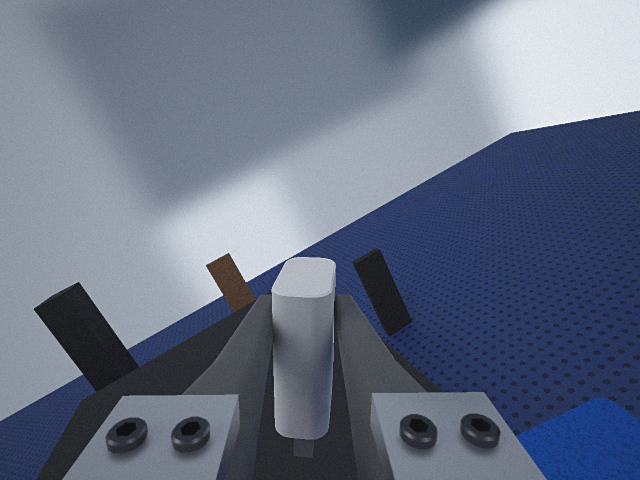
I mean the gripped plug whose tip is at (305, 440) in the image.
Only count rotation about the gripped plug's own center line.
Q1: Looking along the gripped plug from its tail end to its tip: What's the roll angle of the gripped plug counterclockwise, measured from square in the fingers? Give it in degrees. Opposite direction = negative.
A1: -7

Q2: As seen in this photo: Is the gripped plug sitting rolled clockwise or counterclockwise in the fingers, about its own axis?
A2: clockwise

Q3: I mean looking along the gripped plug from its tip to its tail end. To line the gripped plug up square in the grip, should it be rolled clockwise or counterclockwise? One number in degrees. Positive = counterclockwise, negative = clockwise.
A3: -7

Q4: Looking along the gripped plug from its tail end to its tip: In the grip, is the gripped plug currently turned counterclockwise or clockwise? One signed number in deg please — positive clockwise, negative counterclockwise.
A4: +7
